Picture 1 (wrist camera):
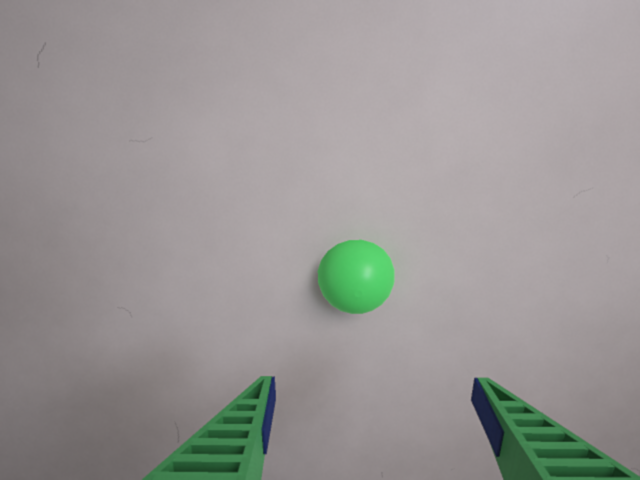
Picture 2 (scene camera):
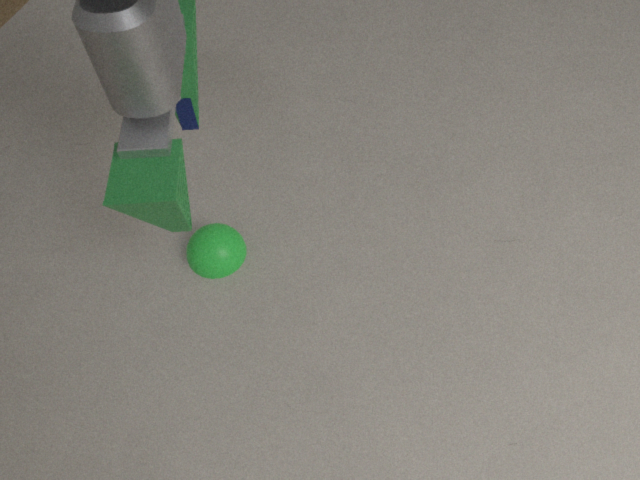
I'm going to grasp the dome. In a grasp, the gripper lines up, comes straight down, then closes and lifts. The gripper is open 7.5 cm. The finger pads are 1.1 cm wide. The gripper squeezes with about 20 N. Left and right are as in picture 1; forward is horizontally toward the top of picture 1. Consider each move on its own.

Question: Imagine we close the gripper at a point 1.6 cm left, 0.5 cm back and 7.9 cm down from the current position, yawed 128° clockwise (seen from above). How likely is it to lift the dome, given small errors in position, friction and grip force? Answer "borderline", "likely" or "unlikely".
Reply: unlikely

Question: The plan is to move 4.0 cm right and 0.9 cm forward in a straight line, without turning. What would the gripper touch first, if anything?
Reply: Nothing

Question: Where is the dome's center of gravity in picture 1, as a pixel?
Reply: (356, 281)
